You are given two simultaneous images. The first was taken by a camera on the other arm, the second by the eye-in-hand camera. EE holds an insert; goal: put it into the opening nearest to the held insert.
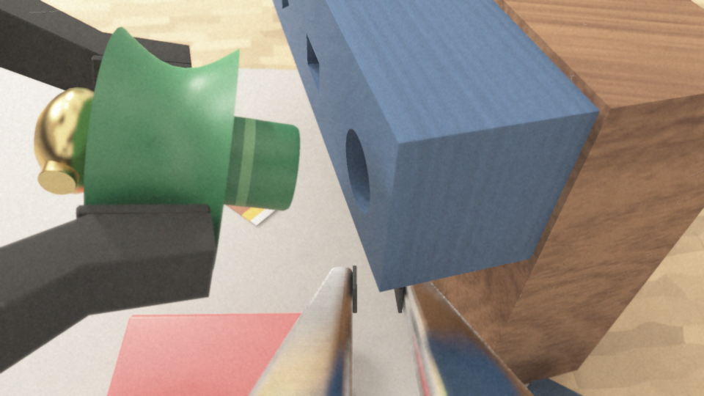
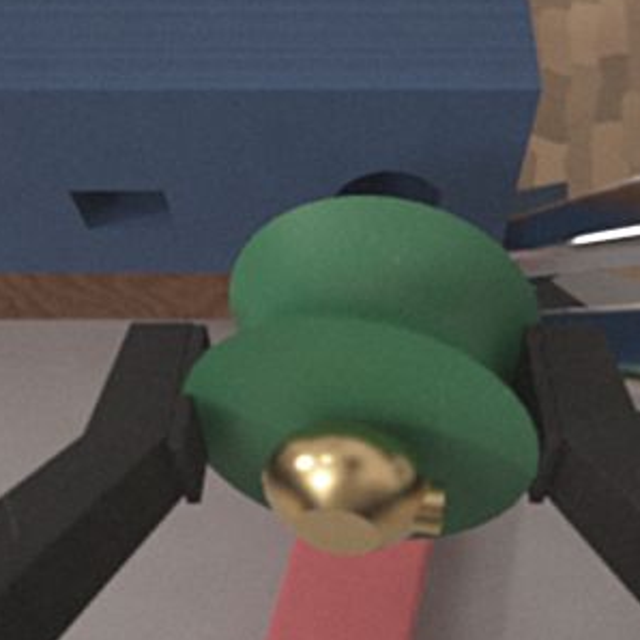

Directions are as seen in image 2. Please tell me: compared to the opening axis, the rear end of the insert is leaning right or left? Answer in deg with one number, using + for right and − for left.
-9
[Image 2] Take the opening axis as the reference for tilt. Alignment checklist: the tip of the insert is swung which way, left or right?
right
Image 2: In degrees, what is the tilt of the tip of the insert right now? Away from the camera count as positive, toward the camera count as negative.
+14°
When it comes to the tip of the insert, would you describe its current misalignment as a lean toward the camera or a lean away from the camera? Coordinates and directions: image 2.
Away
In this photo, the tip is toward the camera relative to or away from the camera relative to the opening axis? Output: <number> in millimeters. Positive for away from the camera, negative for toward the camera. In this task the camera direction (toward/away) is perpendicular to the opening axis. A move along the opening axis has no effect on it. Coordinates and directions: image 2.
-5
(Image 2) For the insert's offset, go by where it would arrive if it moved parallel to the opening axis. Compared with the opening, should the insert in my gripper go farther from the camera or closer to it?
It should go farther from the camera.
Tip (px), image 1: [291, 168]
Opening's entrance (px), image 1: [357, 171]
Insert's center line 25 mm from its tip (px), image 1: [176, 153]
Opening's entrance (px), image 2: [388, 211]
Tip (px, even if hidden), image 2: [394, 265]
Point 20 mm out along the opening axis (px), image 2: [390, 304]
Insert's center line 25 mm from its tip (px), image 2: [370, 377]
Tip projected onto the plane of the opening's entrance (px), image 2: [393, 191]
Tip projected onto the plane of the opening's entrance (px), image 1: [358, 157]
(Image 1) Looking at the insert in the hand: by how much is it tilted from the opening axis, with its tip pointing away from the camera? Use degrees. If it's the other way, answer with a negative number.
3
